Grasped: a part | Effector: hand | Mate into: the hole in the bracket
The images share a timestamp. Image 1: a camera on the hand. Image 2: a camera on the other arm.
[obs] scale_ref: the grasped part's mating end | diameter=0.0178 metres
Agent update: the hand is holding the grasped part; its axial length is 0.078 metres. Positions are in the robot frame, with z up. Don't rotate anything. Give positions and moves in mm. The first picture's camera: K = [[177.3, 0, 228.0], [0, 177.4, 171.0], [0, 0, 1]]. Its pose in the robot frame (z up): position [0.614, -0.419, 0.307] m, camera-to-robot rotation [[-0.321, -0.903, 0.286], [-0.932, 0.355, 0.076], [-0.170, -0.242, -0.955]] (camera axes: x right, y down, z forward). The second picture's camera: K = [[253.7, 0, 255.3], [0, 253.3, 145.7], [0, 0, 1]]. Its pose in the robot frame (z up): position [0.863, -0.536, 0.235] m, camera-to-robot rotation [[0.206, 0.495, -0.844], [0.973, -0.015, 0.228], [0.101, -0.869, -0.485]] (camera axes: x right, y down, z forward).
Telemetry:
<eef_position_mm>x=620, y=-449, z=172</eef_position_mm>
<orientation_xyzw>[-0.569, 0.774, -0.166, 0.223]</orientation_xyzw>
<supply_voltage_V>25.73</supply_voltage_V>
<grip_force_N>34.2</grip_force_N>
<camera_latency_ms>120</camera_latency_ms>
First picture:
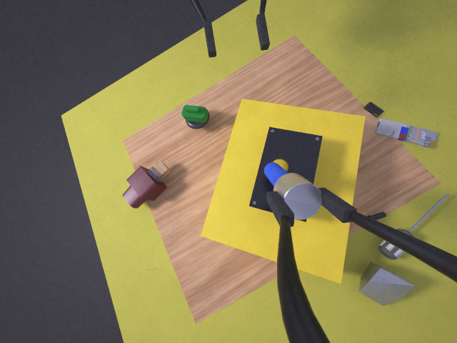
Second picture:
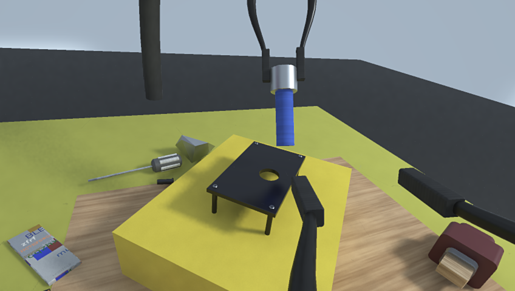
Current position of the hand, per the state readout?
x=620, y=-449, z=172
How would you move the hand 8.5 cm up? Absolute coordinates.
x=620, y=-449, z=257
